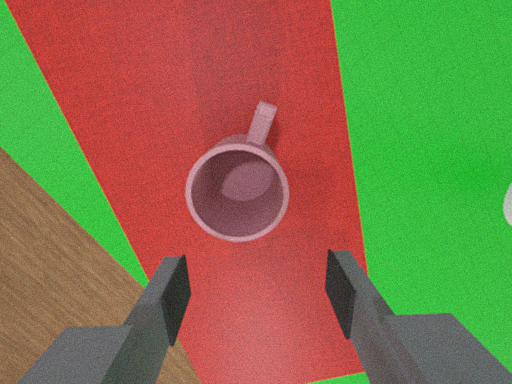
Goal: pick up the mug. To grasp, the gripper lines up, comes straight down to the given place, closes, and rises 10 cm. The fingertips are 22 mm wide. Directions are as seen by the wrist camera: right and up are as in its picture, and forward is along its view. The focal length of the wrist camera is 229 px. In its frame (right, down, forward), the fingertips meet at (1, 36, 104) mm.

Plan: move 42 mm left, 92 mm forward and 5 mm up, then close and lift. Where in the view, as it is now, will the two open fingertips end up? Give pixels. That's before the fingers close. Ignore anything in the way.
(170, 230) and (243, 227)

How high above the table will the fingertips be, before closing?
46 mm

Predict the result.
A finger hits the mug on the way in.
